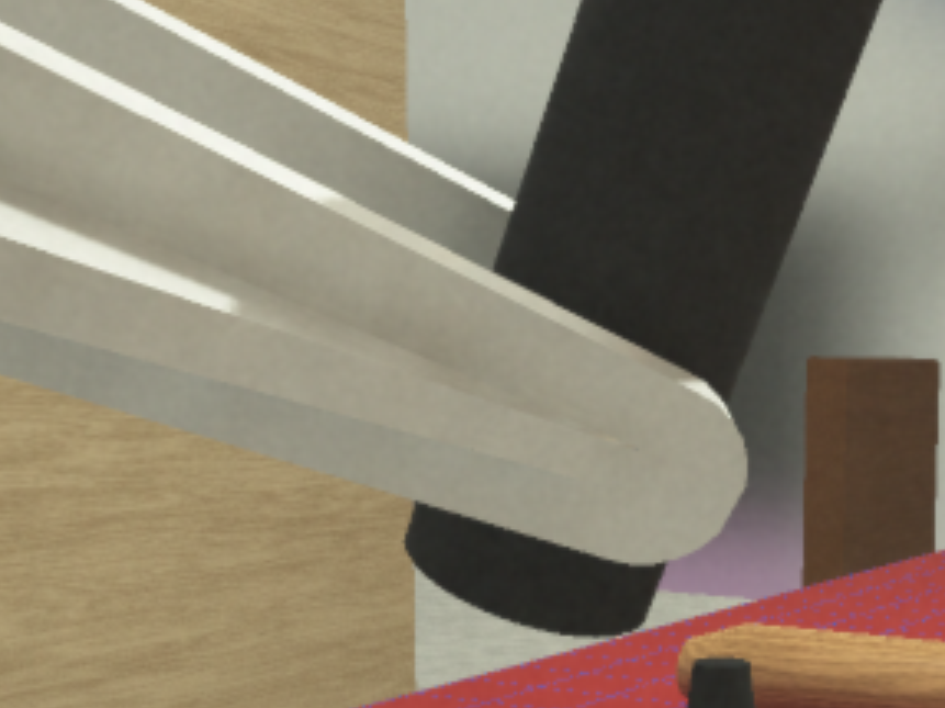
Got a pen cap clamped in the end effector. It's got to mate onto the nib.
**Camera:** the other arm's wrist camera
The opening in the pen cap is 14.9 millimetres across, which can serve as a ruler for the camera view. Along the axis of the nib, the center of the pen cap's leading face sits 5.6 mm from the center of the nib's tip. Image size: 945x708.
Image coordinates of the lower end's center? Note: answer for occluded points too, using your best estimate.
[527, 578]
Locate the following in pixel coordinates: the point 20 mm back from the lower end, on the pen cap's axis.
[615, 330]
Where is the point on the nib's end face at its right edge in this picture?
[749, 662]
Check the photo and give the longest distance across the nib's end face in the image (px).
57
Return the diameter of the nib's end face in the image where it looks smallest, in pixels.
10
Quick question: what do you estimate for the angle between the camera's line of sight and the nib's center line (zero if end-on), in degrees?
79
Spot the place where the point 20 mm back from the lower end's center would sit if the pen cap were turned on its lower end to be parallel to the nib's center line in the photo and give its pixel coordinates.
[525, 306]
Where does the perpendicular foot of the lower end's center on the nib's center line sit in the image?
[722, 587]
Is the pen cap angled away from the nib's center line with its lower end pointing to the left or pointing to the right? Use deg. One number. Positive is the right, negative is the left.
-19
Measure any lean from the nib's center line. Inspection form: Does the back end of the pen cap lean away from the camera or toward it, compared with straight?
The back end leans 13° toward the camera.
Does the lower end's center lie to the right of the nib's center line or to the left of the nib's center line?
left
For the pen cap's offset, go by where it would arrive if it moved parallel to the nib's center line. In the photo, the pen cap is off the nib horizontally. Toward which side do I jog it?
The right side
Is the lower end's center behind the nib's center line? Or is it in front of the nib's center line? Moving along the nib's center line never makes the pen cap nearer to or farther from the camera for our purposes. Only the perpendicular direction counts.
behind
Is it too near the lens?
No
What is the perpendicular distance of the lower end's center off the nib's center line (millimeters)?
14.8
